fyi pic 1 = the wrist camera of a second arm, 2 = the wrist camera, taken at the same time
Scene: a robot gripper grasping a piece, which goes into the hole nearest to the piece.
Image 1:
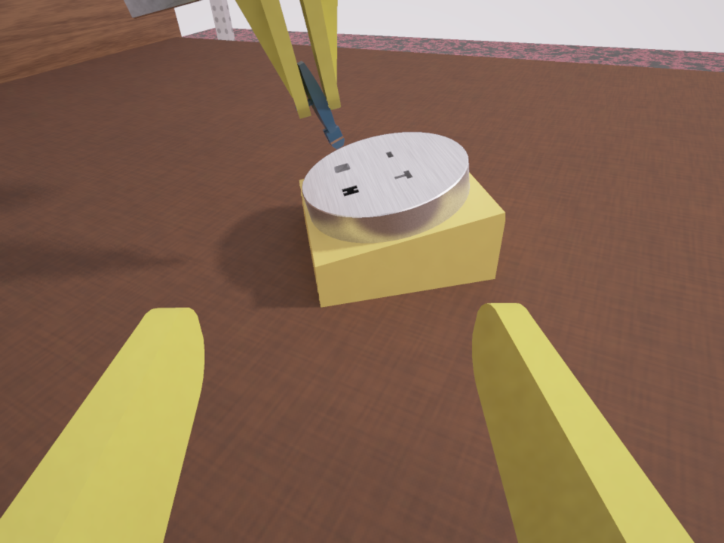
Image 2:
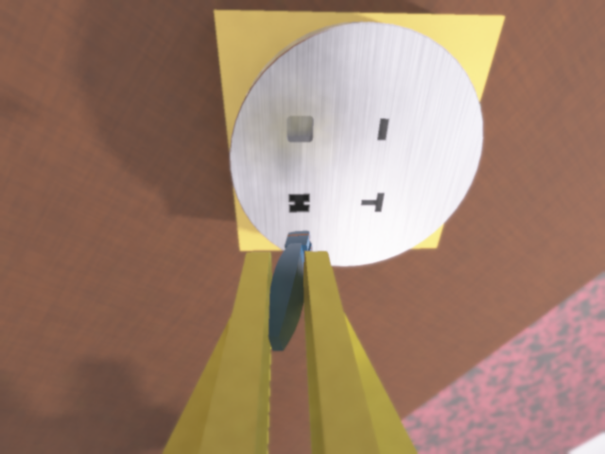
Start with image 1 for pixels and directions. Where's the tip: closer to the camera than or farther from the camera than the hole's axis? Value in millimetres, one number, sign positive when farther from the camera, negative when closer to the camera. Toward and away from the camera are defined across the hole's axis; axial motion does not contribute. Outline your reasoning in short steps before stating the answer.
Image 1: tip at (339, 146), hole at (350, 190)
Image 2: tip at (301, 235), hole at (299, 203)
Let g be the gap along the axis, d the offset away from image 1's camera, and s the offset to the right in image 1
s ≈ -0.1 mm
In image 1 it looks 18.1 mm out along the axis: 0.88 g + 0.48 d = 18.1
In image 2 it looks 8.5 mm out along the axis: 0.48 g - 0.87 d + 0.12 s = 8.5
Solving: g = 19.9 mm, d = 1.2 mm
Answer: +1.2
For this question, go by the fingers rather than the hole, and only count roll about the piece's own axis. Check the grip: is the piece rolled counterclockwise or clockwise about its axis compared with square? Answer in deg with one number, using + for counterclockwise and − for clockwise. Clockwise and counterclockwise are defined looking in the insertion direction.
+10
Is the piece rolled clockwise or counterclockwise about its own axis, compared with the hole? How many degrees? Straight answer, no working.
10 degrees counterclockwise
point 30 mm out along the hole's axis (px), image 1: (333, 123)
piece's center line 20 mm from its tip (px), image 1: (317, 100)
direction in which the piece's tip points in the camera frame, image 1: [0.37, 0.69, 0.62]
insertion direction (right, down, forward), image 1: [0.20, 0.75, 0.63]
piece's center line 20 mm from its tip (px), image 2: (289, 287)
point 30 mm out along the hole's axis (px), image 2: (303, 263)
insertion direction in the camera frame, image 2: [-0.05, -0.54, 0.84]
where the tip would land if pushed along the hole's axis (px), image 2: (299, 199)
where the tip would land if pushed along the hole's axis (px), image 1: (349, 189)
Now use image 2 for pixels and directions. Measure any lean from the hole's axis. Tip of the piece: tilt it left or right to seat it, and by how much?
Left by 10°
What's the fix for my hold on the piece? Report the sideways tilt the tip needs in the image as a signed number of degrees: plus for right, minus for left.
-10°
